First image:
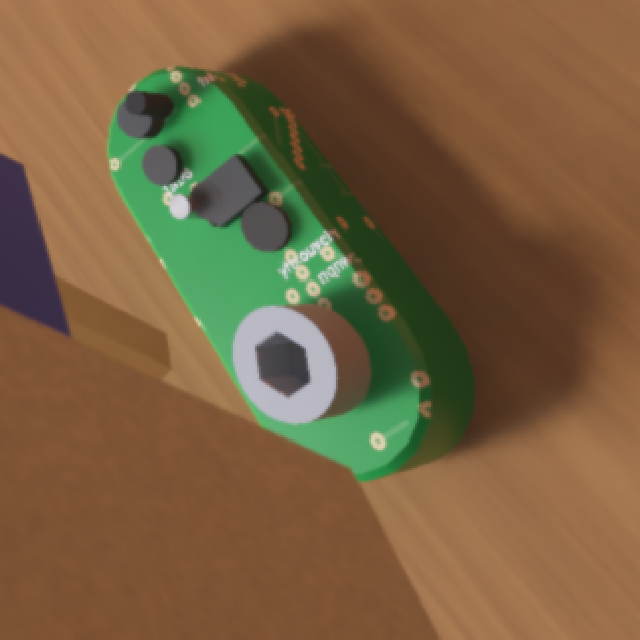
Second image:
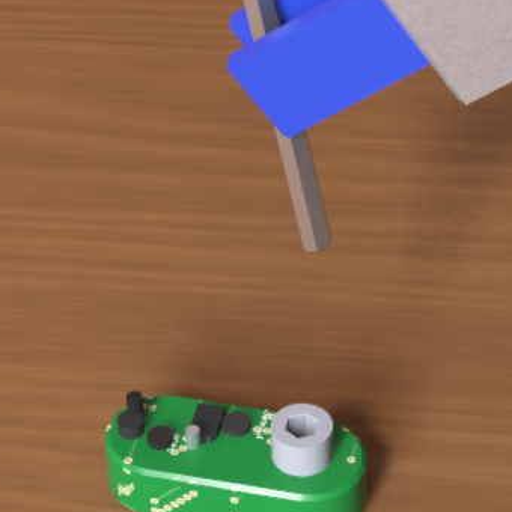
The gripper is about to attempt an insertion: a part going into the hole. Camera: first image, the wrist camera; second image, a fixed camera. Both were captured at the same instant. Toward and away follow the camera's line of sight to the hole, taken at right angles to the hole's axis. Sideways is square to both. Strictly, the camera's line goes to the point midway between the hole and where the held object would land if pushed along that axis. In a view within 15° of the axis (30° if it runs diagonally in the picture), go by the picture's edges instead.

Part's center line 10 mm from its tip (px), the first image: [82, 326]
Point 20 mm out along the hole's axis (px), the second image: [300, 356]
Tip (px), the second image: [318, 245]
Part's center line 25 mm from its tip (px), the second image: [291, 132]
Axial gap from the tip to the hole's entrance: 41.5 mm
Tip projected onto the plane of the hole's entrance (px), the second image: [319, 394]

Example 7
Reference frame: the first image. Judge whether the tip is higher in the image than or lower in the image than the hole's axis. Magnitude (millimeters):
2.1 mm higher

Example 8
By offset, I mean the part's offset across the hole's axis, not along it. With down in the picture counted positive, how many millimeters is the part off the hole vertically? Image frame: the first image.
-2.1 mm

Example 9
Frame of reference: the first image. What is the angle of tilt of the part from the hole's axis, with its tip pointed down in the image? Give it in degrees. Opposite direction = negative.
17.5

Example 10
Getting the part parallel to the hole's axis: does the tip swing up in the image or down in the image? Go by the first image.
Up
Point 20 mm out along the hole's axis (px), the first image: [190, 376]
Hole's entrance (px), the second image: [301, 425]
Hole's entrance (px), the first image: [282, 363]
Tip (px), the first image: [145, 357]
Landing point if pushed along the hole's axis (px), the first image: [353, 335]

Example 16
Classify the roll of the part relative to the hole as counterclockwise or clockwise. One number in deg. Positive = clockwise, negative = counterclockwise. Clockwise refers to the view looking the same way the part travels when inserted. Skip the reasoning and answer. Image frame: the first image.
-12.4

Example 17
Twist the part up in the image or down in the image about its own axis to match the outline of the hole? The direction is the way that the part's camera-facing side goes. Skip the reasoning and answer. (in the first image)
Down

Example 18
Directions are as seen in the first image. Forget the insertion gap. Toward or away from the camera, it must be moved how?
Away from the camera

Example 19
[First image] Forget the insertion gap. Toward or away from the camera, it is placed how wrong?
Too much toward the camera

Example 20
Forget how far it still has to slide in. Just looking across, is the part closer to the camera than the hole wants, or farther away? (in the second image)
farther away

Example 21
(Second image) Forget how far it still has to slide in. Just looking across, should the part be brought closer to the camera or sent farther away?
closer

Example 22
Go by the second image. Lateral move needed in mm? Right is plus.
-3.8 mm

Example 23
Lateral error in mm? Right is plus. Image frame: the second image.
3.8 mm
